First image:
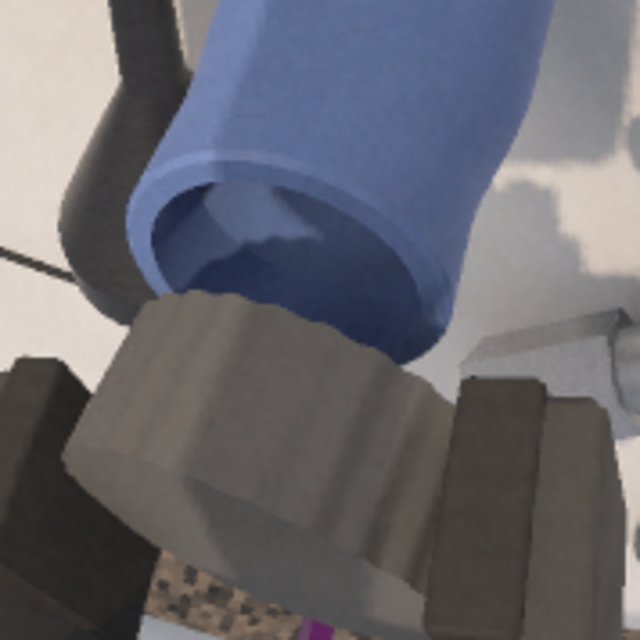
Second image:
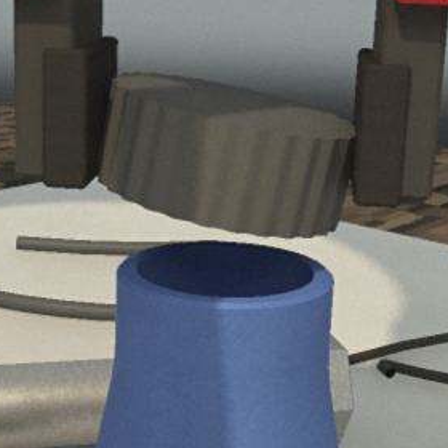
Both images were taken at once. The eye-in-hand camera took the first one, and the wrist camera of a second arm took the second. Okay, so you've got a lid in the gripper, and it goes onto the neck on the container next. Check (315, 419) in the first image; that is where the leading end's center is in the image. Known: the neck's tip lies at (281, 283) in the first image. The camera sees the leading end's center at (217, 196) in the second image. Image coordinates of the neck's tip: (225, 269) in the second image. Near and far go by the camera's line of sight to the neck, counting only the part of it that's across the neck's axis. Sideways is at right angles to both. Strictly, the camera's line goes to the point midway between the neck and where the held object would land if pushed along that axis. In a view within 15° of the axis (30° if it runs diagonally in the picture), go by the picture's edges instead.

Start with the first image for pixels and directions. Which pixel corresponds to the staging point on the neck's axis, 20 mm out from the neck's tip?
(220, 476)
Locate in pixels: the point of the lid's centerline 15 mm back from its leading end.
(255, 561)
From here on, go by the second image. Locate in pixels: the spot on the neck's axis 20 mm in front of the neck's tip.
(230, 138)
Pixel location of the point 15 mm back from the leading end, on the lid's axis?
(237, 103)
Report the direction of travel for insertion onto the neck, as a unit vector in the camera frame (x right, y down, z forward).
[-0.04, 0.96, 0.27]
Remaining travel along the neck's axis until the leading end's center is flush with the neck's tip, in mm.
9 mm
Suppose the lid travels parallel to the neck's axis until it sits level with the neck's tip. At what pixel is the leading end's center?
(214, 251)
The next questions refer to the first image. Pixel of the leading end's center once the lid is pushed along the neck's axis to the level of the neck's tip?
(336, 341)
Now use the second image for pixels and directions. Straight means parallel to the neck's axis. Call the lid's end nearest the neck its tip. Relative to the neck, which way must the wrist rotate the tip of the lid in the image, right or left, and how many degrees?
Right, 10 degrees
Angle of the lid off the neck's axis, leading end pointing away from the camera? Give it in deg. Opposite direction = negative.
0
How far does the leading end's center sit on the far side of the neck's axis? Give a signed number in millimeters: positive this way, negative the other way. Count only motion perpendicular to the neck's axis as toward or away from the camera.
9
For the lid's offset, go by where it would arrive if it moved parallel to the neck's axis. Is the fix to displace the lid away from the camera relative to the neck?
No
